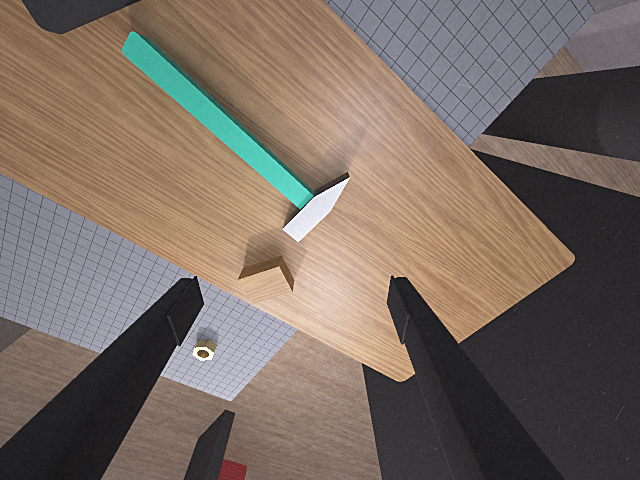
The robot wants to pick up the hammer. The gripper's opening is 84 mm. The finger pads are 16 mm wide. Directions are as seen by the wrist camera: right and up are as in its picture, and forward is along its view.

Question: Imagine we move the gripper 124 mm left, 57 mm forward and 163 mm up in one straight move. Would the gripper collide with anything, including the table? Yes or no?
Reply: No

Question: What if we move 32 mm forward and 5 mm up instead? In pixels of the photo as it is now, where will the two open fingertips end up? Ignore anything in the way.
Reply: (227, 270) and (373, 269)

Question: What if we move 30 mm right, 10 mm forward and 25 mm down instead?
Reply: (273, 337) and (444, 335)

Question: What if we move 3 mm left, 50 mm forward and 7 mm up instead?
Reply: (232, 264) and (362, 263)

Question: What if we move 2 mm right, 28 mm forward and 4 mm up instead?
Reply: (227, 273) and (378, 272)
